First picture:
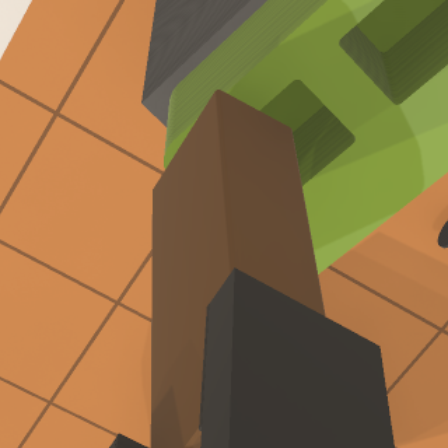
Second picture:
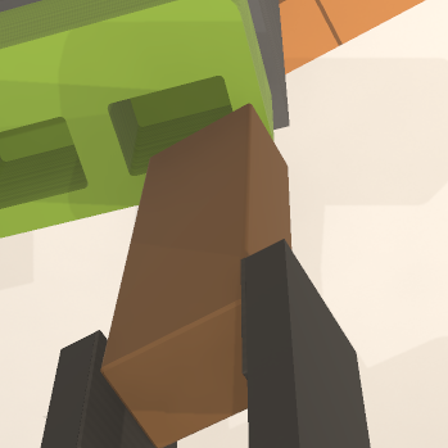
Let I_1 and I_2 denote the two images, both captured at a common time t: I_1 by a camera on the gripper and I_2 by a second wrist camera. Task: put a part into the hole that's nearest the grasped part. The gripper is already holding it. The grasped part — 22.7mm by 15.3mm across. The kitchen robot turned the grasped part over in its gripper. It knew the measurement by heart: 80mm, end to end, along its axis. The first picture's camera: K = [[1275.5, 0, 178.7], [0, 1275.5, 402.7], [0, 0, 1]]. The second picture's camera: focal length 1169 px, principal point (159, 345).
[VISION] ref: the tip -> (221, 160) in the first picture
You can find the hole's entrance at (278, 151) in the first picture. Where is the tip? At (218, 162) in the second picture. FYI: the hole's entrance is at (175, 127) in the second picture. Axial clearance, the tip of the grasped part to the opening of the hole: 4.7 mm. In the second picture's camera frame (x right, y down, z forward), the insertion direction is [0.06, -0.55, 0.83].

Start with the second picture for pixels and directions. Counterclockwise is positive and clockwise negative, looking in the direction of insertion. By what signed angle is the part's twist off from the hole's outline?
+15°
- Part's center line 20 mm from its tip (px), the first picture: (225, 218)
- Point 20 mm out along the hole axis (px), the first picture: (281, 204)
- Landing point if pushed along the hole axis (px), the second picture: (219, 152)

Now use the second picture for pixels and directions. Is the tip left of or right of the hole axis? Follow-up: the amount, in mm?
8.9 mm right

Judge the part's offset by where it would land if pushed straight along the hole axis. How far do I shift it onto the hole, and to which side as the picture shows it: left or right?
8.9 mm to the left
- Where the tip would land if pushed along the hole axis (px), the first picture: (221, 148)

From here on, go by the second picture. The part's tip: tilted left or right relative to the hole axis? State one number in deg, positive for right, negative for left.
1

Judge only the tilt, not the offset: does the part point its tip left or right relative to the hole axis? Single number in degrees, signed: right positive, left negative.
1
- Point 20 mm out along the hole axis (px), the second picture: (170, 171)

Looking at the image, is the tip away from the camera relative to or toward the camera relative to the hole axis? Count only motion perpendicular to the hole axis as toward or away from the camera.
Away

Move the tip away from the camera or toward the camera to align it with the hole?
Toward
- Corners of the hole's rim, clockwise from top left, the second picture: (106, 104), (222, 74), (243, 149), (130, 177)

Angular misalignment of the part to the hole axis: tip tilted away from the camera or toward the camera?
Away

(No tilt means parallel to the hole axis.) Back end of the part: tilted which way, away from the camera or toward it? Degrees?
Toward the camera, 3°
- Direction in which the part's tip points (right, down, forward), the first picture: [-0.01, -0.62, 0.78]
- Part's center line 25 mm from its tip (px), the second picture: (213, 215)
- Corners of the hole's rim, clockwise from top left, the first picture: (199, 163), (297, 76), (358, 139), (260, 221)

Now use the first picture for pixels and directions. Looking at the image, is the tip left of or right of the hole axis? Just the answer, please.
Left

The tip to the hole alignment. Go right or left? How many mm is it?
10.0 mm right
